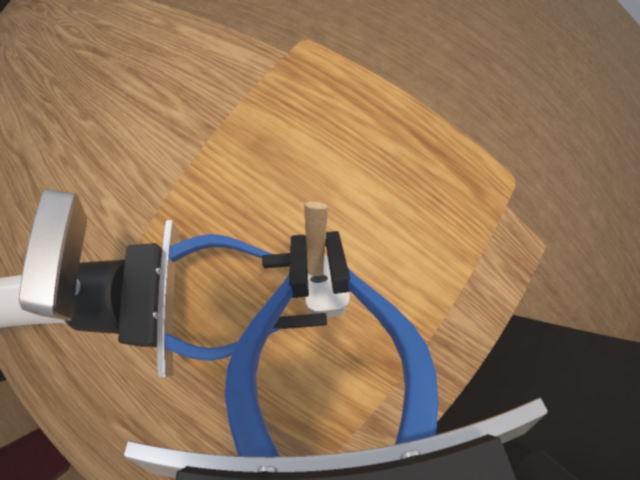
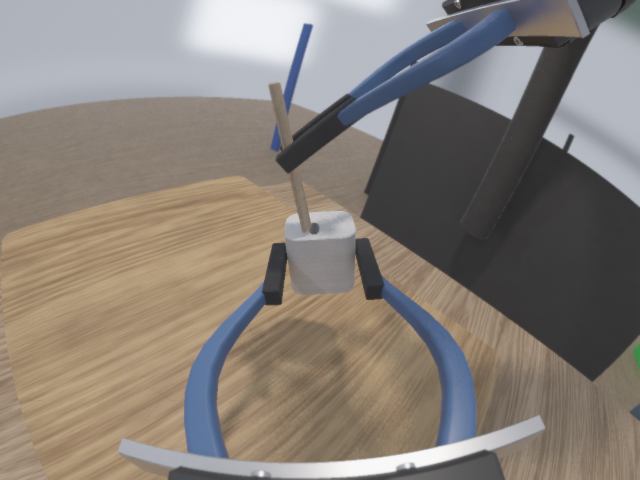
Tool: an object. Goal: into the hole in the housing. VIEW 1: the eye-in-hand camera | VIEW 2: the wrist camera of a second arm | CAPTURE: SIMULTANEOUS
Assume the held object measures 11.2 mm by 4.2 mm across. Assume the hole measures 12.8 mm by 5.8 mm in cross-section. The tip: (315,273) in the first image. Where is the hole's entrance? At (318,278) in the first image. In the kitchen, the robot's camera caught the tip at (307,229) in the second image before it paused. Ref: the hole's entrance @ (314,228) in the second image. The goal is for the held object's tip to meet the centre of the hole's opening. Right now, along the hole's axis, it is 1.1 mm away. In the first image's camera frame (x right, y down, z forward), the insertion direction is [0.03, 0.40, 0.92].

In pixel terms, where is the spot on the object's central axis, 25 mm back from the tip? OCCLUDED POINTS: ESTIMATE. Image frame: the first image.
(315,256)
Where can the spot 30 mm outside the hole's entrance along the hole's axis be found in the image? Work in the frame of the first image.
(317,265)
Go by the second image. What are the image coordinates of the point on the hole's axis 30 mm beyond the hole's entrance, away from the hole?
(310,176)
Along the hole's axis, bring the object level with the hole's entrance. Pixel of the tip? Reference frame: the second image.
(307,230)
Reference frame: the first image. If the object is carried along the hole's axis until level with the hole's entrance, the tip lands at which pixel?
(315,274)
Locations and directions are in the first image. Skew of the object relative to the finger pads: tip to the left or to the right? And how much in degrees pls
3° left
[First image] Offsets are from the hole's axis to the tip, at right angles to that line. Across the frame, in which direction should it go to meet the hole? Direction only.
right
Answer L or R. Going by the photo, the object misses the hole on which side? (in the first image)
L
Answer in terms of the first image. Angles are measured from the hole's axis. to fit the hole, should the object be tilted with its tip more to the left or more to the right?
right
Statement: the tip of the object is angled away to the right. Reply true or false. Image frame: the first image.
false
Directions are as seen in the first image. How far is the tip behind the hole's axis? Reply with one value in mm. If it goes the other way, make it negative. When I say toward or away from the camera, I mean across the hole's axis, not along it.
4
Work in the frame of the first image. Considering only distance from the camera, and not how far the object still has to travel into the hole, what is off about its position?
It is too far from the camera
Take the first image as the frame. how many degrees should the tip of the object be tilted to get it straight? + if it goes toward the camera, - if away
-8°
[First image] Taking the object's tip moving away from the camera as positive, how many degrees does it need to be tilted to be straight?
8°
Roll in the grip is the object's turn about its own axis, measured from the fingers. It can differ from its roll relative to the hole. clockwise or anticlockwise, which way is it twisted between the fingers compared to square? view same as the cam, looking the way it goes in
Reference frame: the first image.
clockwise
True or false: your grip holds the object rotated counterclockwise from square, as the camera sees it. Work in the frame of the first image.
False
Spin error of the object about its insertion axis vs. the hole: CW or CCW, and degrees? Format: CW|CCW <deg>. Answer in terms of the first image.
CW 14
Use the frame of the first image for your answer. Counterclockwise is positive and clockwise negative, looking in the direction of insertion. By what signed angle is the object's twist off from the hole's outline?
-14°
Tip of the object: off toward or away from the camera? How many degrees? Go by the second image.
Toward, 4°
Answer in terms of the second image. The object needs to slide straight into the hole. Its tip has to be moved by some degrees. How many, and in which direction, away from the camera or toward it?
4 degrees, away from the camera.
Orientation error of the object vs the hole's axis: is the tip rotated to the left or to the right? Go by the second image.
Right
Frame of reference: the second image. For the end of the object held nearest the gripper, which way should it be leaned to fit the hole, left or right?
right
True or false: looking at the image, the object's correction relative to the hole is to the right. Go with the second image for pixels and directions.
True
